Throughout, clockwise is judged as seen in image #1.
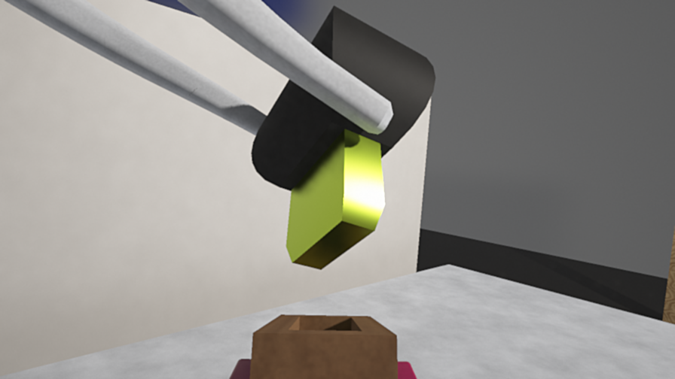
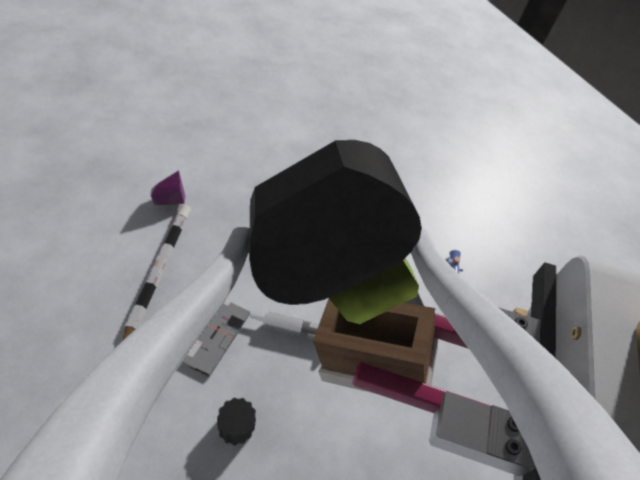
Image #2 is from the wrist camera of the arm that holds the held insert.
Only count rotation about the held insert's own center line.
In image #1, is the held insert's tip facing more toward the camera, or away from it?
Toward

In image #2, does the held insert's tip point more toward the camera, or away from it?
Away

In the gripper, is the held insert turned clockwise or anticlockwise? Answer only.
Clockwise

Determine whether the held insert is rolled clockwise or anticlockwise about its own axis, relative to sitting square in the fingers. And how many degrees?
8.6 degrees clockwise
